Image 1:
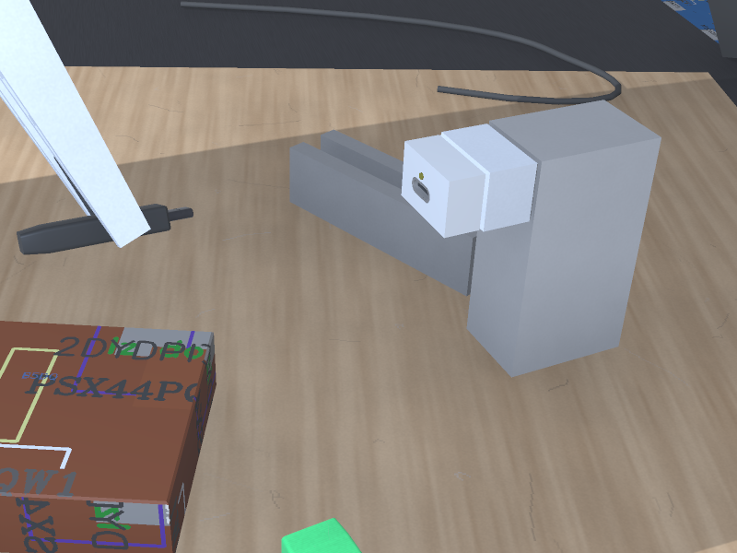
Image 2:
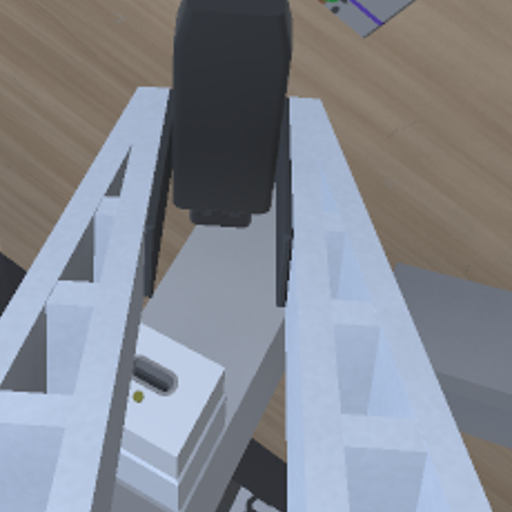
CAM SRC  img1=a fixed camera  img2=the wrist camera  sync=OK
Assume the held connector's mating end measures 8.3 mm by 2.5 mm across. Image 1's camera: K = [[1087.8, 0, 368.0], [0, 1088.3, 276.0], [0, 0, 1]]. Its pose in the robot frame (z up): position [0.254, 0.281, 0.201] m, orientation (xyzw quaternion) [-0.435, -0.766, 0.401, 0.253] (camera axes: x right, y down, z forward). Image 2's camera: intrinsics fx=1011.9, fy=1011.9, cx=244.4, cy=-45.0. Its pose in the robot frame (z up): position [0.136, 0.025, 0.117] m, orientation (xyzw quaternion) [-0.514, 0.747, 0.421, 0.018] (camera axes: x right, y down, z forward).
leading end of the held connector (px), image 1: (189, 211)
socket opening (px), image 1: (420, 189)
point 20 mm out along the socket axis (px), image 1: (356, 203)
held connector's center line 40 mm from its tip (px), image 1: (37, 240)
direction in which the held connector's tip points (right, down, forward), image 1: [0.91, -0.20, 0.37]
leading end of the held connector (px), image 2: (220, 219)
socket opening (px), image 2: (151, 375)
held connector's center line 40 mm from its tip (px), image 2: (234, 21)
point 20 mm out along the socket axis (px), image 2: (148, 324)
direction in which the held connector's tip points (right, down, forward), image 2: [-0.05, 0.70, 0.71]
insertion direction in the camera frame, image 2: [-0.04, 0.71, 0.70]
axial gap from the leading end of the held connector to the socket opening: 63.5 mm
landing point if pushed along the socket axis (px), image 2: (212, 408)
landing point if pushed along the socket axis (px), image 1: (400, 170)
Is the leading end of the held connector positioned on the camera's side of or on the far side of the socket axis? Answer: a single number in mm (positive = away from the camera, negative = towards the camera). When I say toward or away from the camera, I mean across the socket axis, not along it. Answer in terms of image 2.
-6.2
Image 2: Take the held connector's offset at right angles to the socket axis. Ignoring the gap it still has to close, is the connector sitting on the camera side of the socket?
Yes
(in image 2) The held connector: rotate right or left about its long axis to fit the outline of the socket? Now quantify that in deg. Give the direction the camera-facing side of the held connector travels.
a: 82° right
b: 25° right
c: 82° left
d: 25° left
d
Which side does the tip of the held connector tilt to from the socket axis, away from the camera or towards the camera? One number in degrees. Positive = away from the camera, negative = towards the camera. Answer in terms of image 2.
0
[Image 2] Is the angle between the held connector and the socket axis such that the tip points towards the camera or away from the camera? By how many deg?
0°
